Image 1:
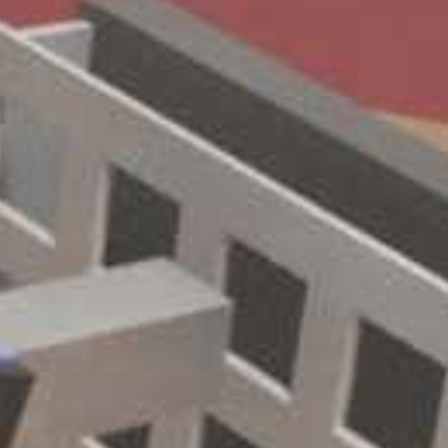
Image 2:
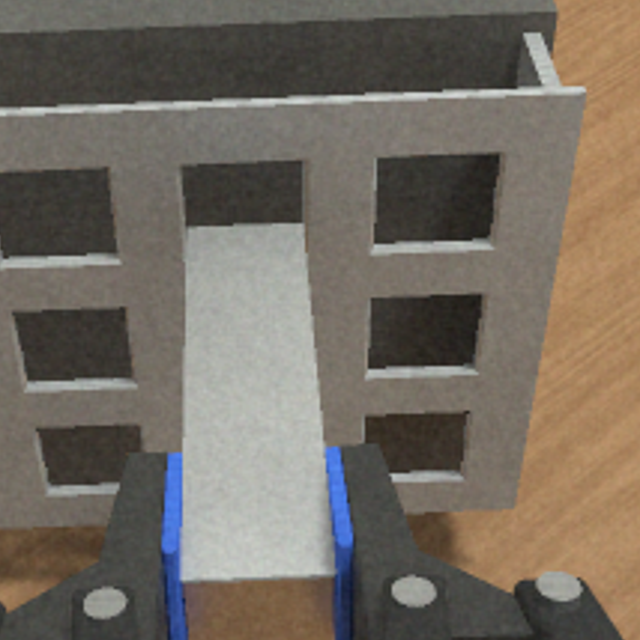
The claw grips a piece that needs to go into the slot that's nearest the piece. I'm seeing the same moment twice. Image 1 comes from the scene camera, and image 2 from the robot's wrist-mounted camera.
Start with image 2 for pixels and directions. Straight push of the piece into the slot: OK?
Yes. It's lined up and straight, so slide it straight in.
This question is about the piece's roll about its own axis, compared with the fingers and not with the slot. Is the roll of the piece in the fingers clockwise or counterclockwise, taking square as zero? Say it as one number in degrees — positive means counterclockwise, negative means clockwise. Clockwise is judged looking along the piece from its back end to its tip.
0.0
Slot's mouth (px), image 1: (255, 315)
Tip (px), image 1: (192, 330)
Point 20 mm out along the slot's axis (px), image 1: (158, 338)
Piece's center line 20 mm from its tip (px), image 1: (92, 353)
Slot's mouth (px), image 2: (244, 212)
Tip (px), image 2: (246, 266)
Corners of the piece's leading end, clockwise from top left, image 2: (186, 226), (302, 221), (302, 303), (193, 308)
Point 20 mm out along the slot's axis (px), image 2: (247, 295)
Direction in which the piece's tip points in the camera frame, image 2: [-0.02, -0.62, 0.79]
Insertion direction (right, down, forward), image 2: [-0.02, -0.62, 0.79]
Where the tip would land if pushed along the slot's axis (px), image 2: (244, 212)
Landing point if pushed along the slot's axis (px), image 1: (255, 315)
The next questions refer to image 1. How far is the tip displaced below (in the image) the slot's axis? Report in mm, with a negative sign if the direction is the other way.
0.0
